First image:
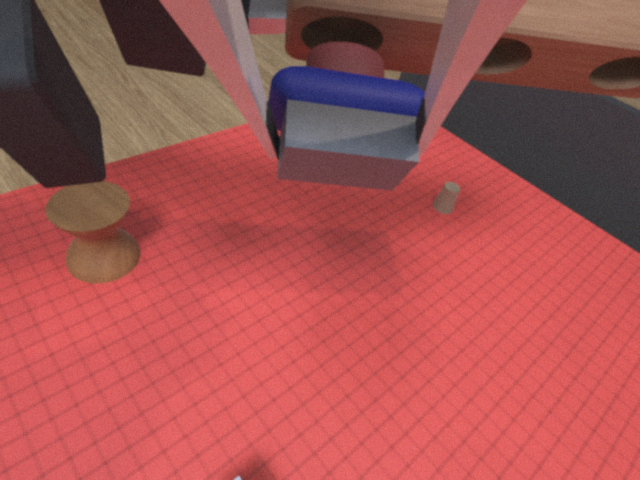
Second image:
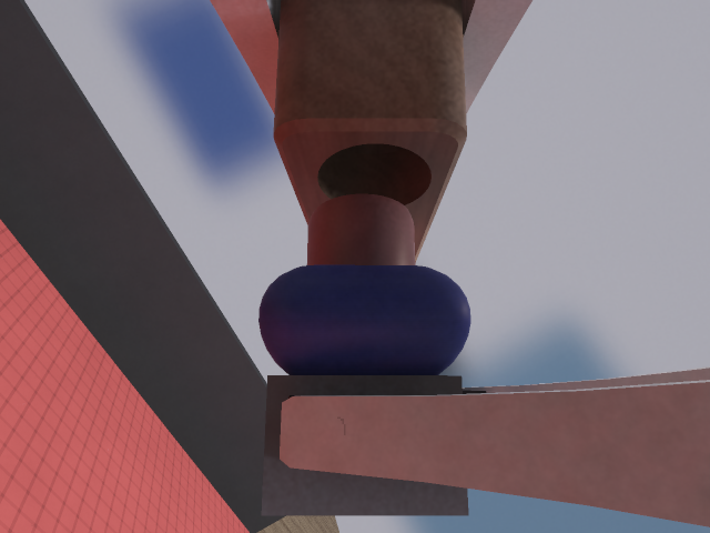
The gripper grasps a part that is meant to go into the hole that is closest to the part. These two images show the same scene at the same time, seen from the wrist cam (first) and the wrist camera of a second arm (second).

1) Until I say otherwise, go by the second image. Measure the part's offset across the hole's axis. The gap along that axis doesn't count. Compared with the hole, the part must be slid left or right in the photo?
Right
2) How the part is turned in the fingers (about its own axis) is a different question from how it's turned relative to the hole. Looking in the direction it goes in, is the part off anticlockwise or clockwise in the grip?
clockwise
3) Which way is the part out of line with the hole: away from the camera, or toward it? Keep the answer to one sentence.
It is out of line away from the camera.
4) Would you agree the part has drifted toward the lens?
No
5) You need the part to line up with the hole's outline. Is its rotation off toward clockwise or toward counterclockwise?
It's off toward clockwise.
